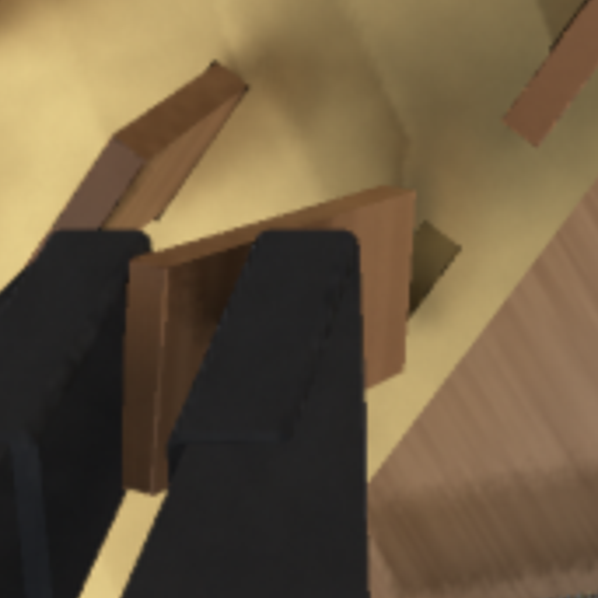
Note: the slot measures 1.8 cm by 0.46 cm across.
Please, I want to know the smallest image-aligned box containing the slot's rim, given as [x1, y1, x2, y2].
[326, 219, 462, 381]

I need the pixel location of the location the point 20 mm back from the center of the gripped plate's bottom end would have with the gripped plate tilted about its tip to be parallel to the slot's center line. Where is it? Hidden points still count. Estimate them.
(322, 375)

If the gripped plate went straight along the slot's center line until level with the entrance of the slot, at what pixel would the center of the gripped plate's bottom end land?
(404, 263)

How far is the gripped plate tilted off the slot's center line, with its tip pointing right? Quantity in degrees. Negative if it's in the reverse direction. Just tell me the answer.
15

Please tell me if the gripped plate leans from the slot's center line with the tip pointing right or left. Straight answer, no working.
Right

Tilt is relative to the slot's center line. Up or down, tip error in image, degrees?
Down 10°

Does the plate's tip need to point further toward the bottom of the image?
No

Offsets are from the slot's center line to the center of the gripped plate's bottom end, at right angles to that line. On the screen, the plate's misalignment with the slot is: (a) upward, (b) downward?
(a) upward

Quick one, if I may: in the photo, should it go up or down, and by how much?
Down, 4.0 mm

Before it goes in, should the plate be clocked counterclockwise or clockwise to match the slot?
clockwise
